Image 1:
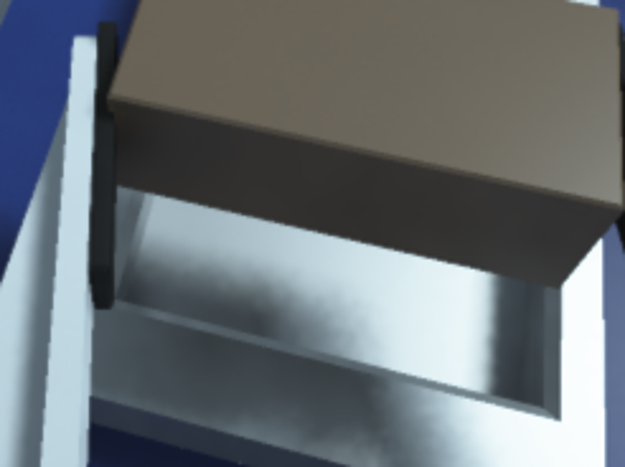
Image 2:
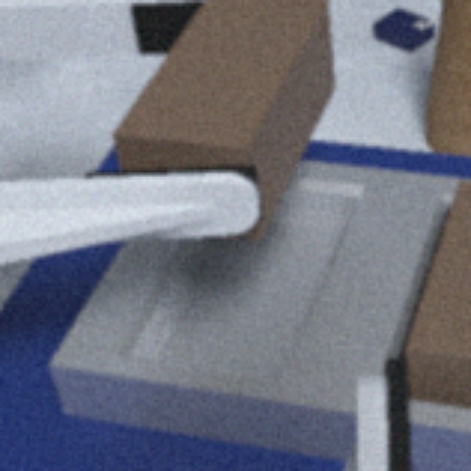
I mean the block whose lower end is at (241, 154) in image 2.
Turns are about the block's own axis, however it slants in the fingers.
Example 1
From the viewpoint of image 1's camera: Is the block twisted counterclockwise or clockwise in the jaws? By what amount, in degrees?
clockwise, 15°
